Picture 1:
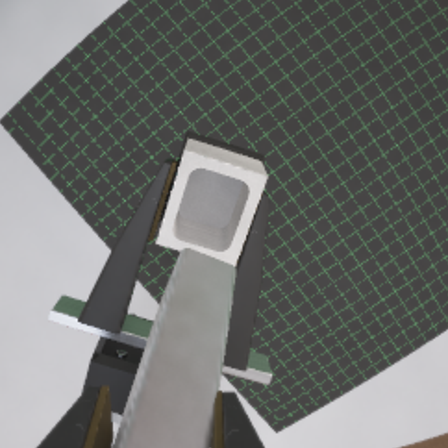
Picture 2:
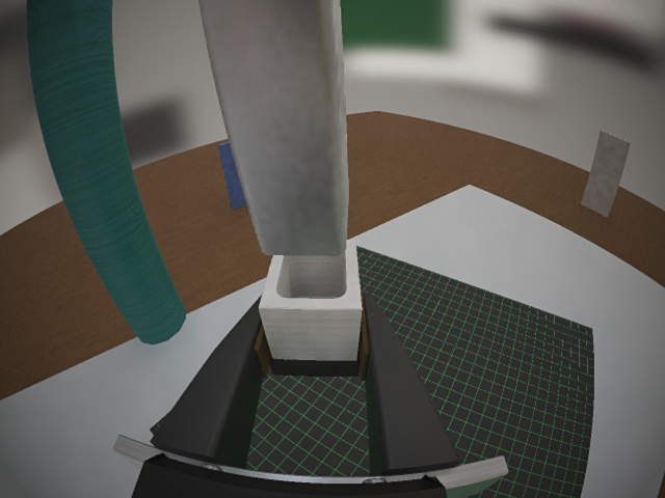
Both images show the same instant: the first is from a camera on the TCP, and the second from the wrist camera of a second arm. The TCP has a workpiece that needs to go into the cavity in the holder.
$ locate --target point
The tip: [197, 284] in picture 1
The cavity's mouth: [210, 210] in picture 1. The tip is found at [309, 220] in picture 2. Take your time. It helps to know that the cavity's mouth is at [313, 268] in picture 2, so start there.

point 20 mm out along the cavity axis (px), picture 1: [210, 227]
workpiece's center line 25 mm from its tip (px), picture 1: [186, 330]
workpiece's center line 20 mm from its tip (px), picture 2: [298, 149]
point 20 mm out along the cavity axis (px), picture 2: [310, 221]
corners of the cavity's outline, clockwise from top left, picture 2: [286, 244], [345, 245], [347, 298], [273, 297]
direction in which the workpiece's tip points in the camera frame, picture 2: [0.06, 0.70, 0.72]
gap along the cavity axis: 30.6 mm
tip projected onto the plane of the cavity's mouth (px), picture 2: [314, 304]
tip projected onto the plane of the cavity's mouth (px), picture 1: [200, 252]

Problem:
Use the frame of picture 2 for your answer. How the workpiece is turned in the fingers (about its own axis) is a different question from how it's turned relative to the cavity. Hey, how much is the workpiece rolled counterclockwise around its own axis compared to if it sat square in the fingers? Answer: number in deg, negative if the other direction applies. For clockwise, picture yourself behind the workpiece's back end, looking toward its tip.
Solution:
-19

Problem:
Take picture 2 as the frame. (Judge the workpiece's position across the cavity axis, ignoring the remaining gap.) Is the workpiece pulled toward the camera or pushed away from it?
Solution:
pulled

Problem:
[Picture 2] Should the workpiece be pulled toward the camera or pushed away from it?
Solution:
pushed

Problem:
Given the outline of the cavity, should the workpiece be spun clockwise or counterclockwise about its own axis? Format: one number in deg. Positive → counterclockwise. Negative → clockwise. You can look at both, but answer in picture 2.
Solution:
+4

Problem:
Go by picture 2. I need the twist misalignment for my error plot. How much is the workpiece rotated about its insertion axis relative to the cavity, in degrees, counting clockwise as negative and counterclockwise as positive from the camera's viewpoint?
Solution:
-4°

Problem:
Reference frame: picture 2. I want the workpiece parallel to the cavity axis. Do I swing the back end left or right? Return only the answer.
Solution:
right

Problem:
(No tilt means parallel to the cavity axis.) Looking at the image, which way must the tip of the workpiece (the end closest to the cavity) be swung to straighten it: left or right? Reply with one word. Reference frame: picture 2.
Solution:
left

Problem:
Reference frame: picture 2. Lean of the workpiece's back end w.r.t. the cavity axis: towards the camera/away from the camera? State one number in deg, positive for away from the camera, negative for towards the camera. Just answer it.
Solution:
-10

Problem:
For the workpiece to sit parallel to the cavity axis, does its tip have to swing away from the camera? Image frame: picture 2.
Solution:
no

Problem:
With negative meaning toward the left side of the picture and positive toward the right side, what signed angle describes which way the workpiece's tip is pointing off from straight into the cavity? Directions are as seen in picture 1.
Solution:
+5°
